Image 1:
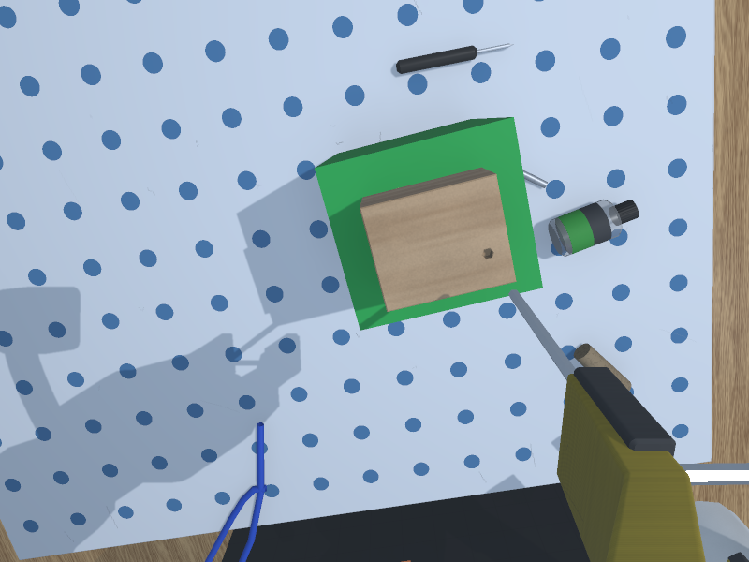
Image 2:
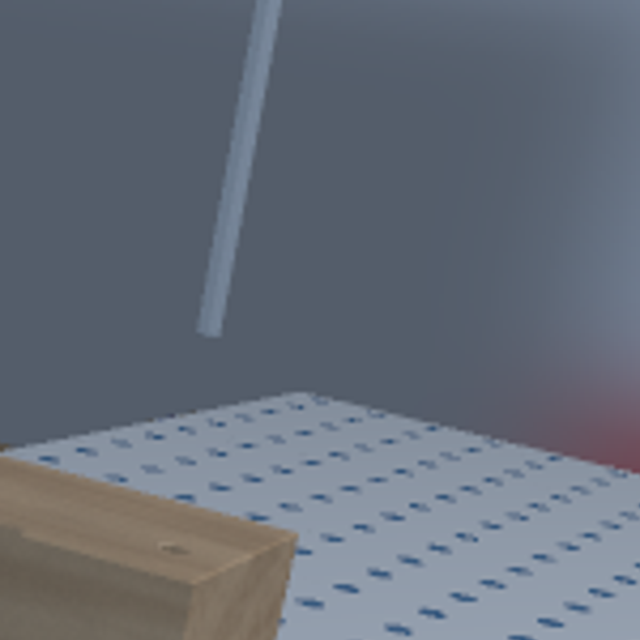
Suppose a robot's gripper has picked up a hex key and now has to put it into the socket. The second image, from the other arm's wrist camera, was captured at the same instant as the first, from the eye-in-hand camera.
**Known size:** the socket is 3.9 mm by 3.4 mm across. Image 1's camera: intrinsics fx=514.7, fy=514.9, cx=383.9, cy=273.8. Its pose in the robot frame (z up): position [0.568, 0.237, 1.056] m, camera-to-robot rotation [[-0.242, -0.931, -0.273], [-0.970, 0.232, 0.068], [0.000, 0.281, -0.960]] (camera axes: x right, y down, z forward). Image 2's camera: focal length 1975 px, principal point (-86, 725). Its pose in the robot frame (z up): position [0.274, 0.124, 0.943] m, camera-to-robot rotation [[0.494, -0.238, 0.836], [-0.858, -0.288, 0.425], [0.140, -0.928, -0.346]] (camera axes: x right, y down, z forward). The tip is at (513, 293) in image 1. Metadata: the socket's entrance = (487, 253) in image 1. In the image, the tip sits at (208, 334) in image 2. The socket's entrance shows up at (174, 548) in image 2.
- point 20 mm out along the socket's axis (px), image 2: (203, 400)
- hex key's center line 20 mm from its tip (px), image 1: (532, 321)
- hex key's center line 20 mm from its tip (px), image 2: (238, 170)
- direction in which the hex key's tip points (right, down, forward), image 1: [-0.02, -0.33, 0.95]
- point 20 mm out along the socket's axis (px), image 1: (499, 269)
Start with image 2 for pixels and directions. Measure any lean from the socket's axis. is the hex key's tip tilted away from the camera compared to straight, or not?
yes
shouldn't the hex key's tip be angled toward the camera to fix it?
yes
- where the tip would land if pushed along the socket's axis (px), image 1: (493, 268)
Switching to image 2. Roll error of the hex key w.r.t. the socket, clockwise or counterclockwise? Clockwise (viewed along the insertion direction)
clockwise
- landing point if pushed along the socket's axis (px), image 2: (165, 558)
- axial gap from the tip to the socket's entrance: 2.9 cm
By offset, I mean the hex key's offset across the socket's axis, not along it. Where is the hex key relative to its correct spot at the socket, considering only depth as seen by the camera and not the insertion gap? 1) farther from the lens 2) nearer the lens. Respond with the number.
2
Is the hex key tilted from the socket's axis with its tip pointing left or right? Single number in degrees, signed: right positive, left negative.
0.5
